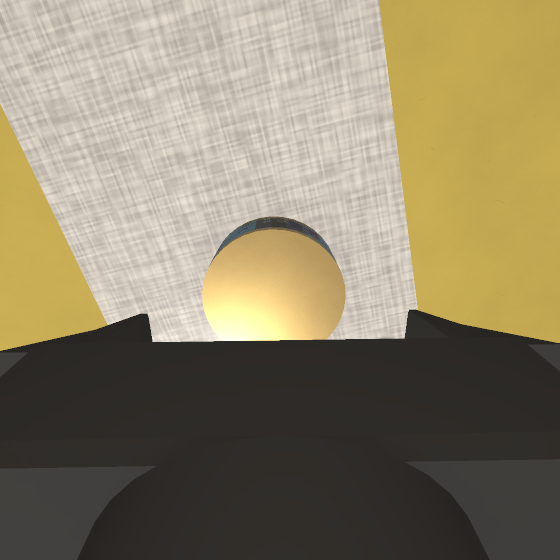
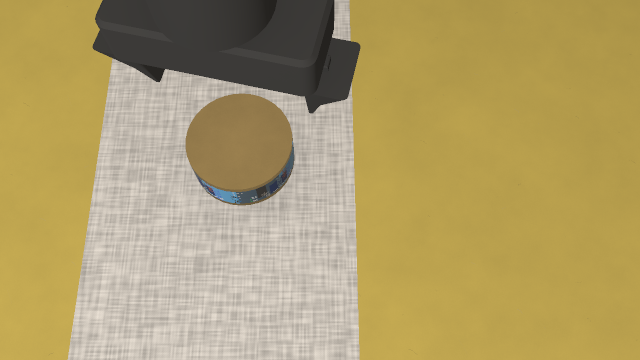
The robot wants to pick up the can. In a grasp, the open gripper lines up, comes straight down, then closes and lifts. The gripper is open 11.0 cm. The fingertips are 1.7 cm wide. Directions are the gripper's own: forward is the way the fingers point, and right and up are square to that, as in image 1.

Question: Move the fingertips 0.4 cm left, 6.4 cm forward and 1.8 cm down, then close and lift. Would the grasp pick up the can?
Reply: Yes.

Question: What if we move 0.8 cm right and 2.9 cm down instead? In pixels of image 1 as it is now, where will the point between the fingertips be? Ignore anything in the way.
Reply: (296, 384)

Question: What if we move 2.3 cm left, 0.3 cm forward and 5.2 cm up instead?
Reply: (216, 208)

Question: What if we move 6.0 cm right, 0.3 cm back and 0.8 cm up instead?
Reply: (422, 312)
